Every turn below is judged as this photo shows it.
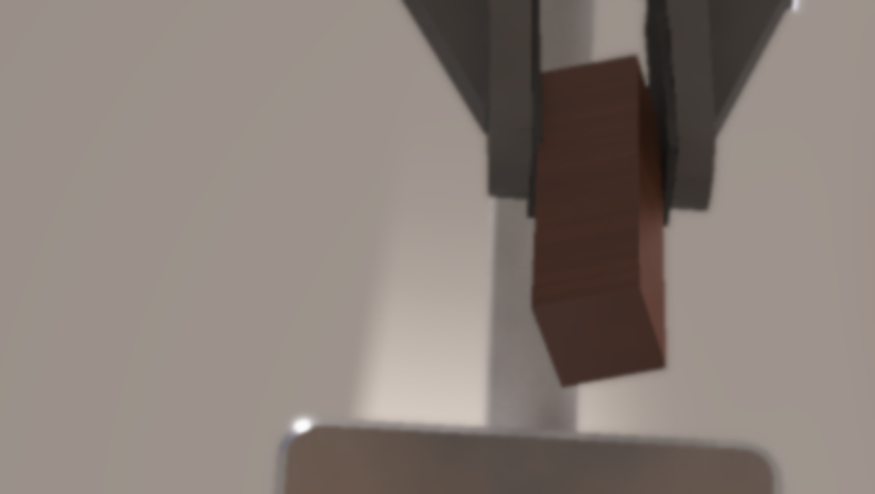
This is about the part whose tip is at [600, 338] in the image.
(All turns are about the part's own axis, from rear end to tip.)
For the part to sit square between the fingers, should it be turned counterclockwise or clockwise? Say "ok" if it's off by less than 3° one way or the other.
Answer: Clockwise
